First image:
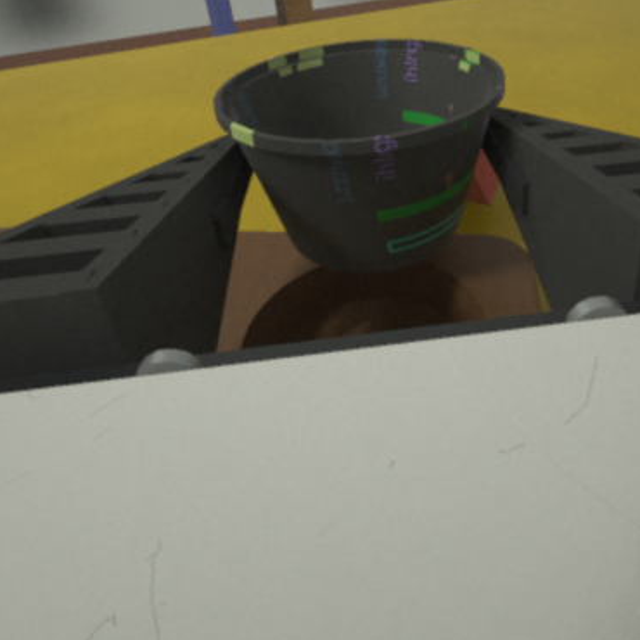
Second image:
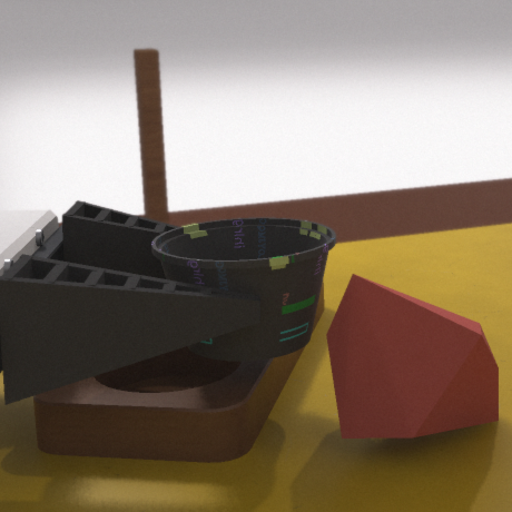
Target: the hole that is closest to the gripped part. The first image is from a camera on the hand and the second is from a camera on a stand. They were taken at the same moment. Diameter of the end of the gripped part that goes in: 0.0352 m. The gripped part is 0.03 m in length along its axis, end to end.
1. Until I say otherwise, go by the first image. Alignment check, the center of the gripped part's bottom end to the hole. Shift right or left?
Left
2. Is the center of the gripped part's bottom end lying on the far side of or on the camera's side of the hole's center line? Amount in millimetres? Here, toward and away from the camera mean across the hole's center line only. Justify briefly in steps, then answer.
The first image: lower end at [374, 215], hole at [365, 333]
The second image: lower end at [249, 338], hole at [167, 364]
Let g be the gap along the axis, d the offset away from the first image's camera, and s the offset to the right in the first image
s ≈ 4.3 mm
In the first image it looks 22.4 mm out along the axis: 0.7 g + 0.72 d - 0.02 s = 22.4
In the second image it looks 4.9 mm out along the axis: 0.94 g - 0.04 d - 0.35 s = 4.9
Solving: g = 7.8 mm, d = 23.6 mm
Final answer: 23.6 mm to the far side
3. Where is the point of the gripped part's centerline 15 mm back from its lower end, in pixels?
[367, 150]
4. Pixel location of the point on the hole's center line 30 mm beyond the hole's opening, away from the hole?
[345, 183]
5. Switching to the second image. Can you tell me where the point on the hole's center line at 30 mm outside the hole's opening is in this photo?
[161, 263]
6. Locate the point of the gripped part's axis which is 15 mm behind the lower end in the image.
[246, 288]
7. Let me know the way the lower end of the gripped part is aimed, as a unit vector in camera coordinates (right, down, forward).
[0.03, 0.98, 0.17]
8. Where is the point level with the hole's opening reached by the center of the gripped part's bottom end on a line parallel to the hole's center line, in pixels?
[250, 364]
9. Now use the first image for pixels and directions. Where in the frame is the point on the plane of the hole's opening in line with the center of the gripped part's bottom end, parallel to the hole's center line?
[377, 245]
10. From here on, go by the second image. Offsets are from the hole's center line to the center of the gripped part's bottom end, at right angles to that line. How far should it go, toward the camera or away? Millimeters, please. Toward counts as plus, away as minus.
-5.8 mm
